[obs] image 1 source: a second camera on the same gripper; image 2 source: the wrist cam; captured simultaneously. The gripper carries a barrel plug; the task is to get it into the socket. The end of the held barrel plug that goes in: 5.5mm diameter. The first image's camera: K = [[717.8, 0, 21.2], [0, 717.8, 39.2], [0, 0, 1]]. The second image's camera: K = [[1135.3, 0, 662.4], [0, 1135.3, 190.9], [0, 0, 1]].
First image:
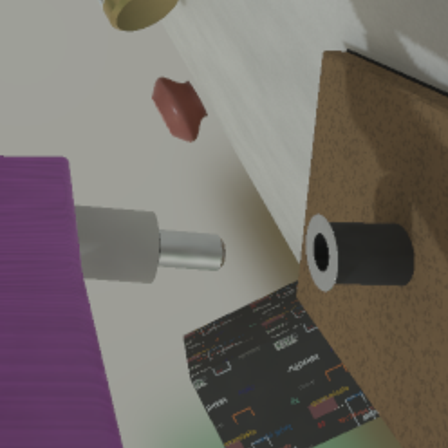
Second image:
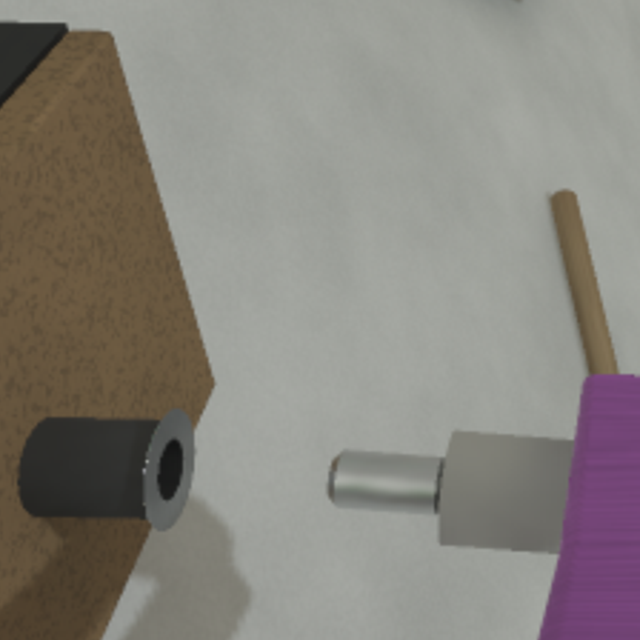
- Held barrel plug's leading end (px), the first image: (221, 252)
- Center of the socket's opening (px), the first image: (321, 252)
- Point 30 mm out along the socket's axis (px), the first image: (128, 247)
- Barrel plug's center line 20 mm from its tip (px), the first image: (92, 242)
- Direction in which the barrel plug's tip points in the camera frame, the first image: [1.00, 0.09, 0.03]
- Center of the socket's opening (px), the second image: (170, 469)
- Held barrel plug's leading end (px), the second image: (332, 477)
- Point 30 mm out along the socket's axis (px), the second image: (483, 476)
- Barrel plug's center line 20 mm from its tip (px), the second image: (541, 494)
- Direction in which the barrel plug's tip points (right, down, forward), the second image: [-1.00, -0.09, -0.04]
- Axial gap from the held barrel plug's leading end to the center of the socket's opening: 15.7 mm
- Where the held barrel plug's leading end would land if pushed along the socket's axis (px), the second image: (167, 473)
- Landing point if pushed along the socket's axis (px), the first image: (323, 255)
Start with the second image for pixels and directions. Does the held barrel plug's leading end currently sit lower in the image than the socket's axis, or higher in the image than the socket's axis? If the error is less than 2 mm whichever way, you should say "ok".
ok
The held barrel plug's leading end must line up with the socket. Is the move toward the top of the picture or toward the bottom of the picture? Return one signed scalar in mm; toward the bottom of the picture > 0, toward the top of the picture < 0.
-0.4
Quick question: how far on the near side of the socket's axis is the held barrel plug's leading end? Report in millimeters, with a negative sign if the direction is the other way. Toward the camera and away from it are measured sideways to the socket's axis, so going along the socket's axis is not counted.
+0.5
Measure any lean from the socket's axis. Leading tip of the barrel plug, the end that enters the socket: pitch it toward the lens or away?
Away
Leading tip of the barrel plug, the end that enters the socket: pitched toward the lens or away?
Toward the lens
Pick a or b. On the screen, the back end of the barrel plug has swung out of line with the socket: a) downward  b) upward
a
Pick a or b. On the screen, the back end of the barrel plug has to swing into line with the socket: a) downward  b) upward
b
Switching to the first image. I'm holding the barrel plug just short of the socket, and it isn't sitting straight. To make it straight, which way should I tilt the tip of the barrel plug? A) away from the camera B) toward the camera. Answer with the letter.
B
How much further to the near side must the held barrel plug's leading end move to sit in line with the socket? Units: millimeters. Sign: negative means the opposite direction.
-0.5
